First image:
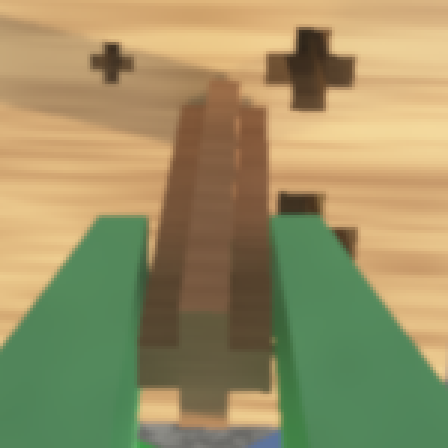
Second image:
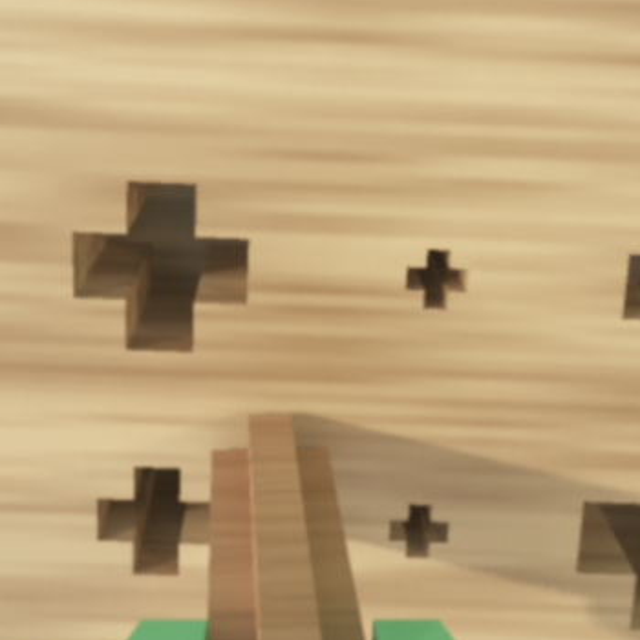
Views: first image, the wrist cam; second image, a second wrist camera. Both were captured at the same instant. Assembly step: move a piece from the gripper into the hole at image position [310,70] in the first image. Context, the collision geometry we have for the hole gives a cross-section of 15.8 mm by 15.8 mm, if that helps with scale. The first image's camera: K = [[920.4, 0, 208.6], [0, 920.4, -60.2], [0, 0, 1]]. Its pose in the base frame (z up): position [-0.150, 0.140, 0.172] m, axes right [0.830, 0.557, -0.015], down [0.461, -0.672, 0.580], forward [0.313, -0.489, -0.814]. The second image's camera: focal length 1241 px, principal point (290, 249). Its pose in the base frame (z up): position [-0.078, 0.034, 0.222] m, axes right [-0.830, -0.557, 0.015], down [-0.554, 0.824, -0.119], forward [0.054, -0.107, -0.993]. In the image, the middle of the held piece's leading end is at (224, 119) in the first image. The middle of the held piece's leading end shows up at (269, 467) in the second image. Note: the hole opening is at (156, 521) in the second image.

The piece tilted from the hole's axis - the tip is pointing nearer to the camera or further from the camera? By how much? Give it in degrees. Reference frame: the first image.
0°

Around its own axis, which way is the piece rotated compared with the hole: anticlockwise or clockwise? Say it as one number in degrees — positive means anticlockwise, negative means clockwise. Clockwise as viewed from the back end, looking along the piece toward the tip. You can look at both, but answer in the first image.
2

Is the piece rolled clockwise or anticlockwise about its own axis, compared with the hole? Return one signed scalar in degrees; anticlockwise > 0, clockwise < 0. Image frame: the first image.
2

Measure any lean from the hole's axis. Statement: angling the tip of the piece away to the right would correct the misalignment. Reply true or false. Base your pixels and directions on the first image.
false

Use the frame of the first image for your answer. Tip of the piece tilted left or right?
Right

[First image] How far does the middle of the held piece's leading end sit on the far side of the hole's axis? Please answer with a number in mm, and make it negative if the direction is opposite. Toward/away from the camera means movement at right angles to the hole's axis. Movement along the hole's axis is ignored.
6.2

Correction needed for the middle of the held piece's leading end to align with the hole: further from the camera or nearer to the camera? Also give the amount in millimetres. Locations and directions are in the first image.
Nearer, 6.2 mm

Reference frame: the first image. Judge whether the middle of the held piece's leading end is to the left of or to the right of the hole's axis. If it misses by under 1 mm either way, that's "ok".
Left

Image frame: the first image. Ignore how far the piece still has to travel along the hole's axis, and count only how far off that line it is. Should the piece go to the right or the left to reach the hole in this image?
The right

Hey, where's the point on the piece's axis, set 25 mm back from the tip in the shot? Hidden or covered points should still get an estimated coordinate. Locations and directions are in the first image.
(218, 192)

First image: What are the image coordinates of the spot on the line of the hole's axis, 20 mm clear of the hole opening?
(324, 119)

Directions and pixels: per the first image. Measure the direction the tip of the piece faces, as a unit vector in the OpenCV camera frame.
[0.05, -0.25, 0.97]

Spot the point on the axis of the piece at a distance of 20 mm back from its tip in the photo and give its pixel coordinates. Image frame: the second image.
(275, 540)

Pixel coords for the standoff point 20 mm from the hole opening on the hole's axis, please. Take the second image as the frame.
(138, 600)

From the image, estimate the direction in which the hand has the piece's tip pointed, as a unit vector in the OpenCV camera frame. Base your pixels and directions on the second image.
[-0.05, -0.25, 0.97]

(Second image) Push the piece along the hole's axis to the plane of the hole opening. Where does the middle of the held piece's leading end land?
(269, 462)

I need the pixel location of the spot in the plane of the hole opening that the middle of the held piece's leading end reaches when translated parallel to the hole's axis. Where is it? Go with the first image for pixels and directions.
(224, 115)

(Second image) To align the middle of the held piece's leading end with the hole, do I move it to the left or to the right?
Left
